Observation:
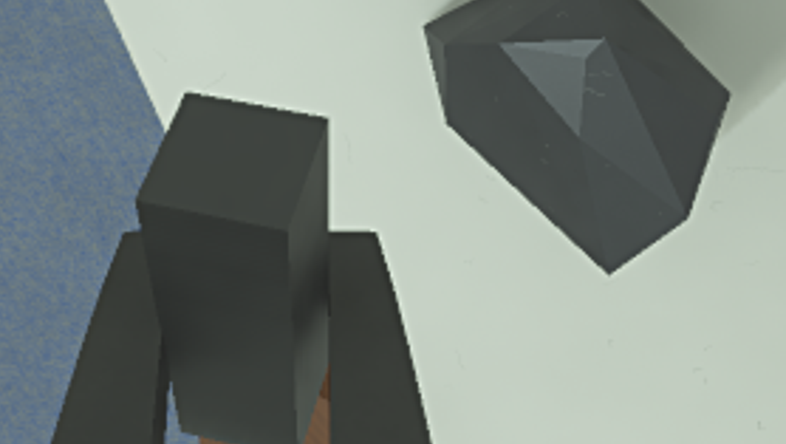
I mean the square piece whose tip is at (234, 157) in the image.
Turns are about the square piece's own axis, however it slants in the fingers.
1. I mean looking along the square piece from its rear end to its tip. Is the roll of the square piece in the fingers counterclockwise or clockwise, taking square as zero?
Counterclockwise
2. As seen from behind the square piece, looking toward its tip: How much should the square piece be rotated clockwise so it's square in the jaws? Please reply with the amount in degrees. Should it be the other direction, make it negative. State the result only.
15
